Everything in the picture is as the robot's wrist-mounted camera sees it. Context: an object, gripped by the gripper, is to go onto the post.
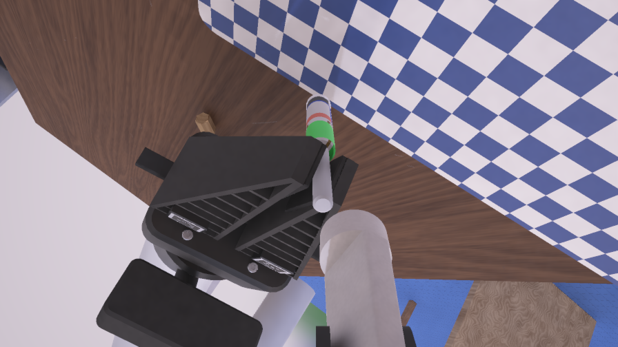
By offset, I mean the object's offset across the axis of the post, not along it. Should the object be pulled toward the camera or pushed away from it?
pushed

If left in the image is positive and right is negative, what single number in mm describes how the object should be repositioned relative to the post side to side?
+6.3 mm

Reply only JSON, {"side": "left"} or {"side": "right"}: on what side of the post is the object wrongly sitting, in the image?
{"side": "right"}

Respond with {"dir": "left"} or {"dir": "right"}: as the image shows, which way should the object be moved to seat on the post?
{"dir": "left"}
